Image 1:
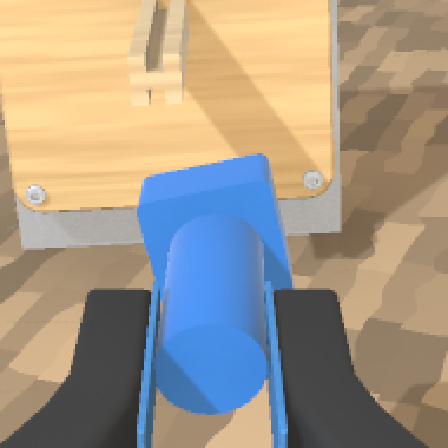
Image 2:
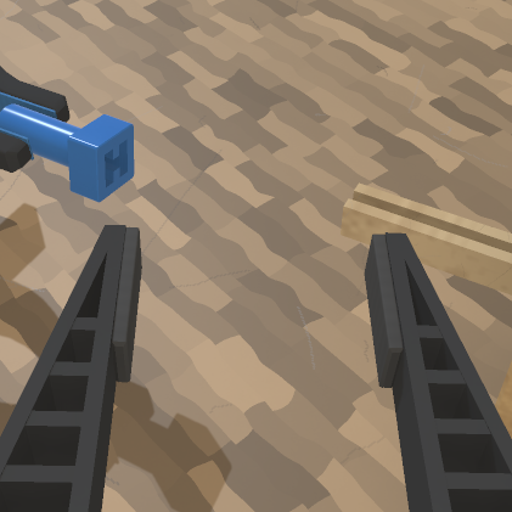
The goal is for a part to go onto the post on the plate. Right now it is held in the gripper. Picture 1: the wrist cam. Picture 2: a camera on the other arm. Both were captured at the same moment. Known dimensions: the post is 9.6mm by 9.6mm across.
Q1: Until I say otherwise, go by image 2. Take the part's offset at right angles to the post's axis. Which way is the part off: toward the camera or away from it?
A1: Toward the camera, 7 mm.
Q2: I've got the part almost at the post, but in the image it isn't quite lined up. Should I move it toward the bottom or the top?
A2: top
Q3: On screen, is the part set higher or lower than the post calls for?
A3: lower
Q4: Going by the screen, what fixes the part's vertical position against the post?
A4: Bring it higher
